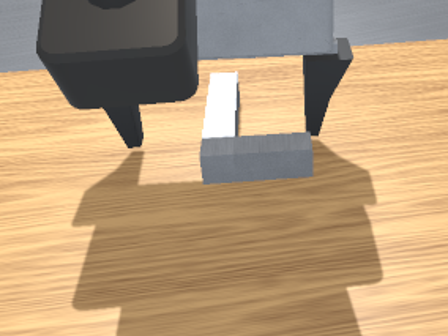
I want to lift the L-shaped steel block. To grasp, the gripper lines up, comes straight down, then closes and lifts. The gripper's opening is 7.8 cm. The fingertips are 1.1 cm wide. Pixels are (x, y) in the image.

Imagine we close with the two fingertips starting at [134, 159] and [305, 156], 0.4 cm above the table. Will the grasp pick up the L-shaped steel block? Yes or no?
No
